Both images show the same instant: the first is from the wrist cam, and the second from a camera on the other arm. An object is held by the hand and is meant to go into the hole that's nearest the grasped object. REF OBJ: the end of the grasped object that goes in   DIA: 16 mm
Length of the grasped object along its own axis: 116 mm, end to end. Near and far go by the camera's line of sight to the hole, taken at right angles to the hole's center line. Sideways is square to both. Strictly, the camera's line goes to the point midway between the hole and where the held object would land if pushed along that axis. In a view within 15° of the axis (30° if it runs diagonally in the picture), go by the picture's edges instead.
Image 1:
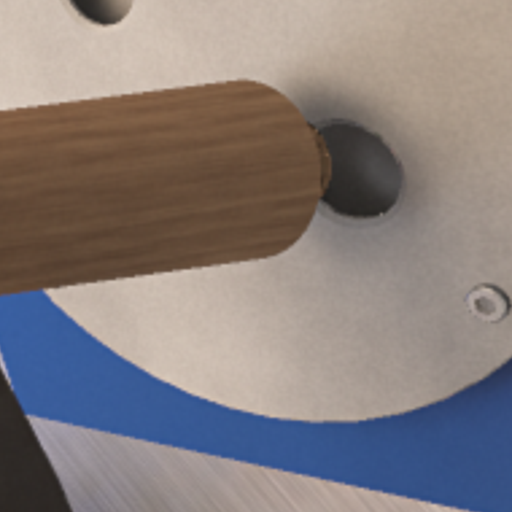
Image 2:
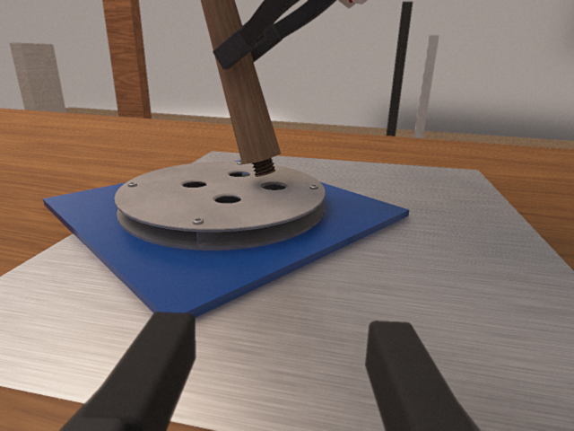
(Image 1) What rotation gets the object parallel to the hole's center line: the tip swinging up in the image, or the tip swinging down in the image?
up

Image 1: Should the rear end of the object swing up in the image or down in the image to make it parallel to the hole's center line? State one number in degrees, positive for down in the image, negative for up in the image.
17

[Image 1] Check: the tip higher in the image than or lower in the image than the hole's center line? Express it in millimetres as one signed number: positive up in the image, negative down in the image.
6.4

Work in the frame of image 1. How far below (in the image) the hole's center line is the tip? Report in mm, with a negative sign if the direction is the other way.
-6.4
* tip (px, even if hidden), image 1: (292, 163)
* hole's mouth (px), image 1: (346, 174)
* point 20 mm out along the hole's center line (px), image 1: (280, 222)
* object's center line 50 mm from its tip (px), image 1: (47, 196)
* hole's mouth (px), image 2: (274, 185)
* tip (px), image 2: (265, 173)
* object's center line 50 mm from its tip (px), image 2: (245, 102)
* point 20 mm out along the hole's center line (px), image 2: (274, 158)
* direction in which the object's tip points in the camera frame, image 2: [0.25, 0.93, 0.25]
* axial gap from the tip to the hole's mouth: 8.3 mm
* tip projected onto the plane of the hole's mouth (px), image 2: (265, 184)
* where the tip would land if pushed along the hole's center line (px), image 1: (319, 145)

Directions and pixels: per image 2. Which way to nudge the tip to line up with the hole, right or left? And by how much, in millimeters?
right, 6.2 mm

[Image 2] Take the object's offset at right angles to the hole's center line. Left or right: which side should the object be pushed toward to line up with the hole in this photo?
right

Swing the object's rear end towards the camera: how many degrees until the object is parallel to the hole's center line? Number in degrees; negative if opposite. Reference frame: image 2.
8

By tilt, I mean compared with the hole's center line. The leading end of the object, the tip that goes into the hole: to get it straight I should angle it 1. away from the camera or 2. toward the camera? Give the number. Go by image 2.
1
